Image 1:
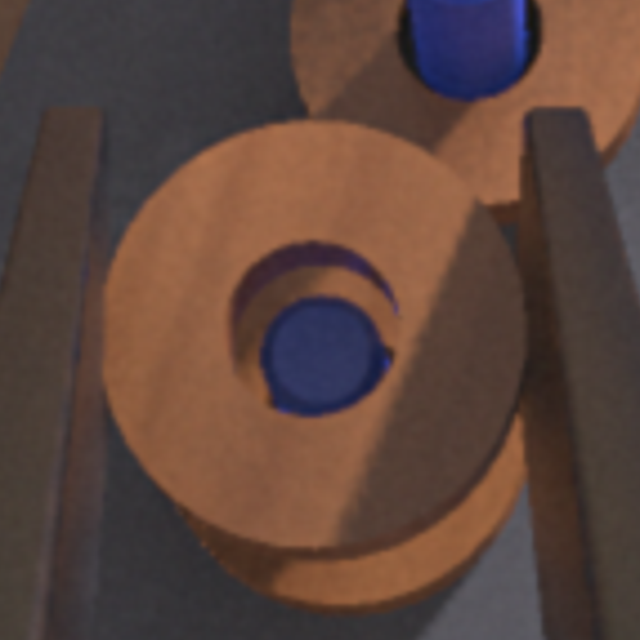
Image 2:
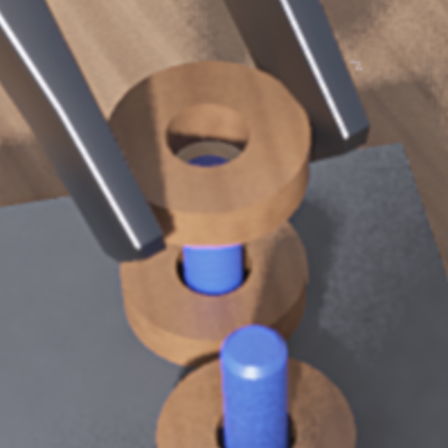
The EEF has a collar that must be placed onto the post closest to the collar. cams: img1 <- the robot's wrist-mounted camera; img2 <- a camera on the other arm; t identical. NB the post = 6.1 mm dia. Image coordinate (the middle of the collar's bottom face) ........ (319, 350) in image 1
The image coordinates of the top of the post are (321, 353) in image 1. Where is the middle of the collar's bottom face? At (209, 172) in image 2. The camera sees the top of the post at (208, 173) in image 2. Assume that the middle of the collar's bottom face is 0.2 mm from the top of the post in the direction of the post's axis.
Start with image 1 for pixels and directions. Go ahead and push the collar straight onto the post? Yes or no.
Yes. It's lined up and straight, so push it straight on.

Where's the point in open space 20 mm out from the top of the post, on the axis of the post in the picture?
(286, 259)

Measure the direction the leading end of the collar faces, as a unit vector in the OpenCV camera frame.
[0.08, 0.41, 0.91]

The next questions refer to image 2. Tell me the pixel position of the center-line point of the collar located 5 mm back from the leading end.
(207, 137)

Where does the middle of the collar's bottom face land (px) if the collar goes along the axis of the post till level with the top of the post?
(209, 173)

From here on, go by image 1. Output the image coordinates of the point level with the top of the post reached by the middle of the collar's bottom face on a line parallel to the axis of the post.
(319, 351)

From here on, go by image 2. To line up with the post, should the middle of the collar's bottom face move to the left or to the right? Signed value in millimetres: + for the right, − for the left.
-0.1
